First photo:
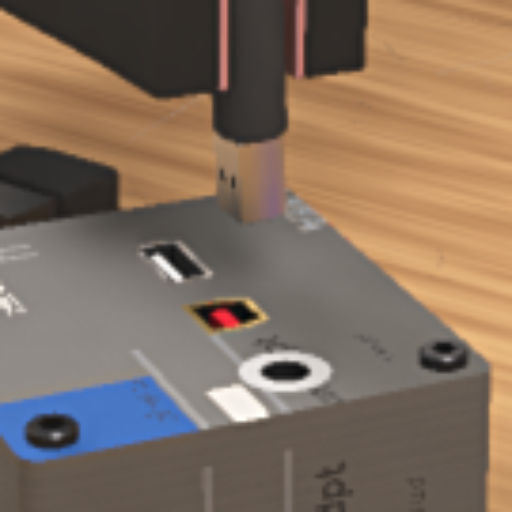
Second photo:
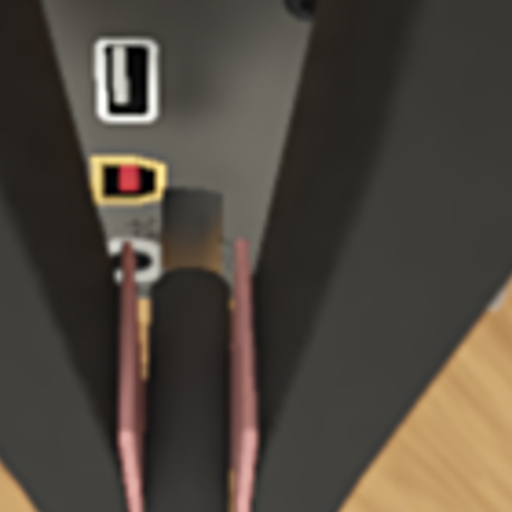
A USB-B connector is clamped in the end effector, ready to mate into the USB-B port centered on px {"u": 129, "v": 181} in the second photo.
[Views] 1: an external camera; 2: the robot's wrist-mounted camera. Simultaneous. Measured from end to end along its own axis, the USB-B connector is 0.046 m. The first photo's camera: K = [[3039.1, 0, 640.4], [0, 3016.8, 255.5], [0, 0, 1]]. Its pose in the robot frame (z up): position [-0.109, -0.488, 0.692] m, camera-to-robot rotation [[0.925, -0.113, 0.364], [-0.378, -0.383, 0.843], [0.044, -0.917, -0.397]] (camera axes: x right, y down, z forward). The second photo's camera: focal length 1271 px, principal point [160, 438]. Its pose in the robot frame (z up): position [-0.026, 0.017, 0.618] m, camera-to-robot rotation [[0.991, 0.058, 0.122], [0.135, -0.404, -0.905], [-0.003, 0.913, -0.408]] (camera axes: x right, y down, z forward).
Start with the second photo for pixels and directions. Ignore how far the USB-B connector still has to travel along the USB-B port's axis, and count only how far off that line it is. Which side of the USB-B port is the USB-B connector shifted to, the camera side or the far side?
The camera side, 9.3 mm.
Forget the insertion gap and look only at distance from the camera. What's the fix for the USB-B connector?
Move it away from the camera.
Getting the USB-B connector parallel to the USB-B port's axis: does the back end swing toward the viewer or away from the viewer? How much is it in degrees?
Away, 2°
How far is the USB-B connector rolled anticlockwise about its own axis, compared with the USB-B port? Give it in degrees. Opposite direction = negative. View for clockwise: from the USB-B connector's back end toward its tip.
2
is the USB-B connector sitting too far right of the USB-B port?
yes
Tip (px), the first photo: [254, 212]
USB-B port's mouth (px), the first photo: [227, 314]
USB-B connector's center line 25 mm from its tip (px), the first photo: [246, 41]
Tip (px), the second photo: [192, 206]
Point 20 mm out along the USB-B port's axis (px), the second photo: [127, 313]
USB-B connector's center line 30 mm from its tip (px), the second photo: [188, 426]
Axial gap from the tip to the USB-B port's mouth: 10.3 mm
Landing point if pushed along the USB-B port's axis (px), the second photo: [191, 137]
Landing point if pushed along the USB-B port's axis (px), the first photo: [254, 279]
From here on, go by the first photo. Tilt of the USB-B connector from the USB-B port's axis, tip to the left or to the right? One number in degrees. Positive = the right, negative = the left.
2
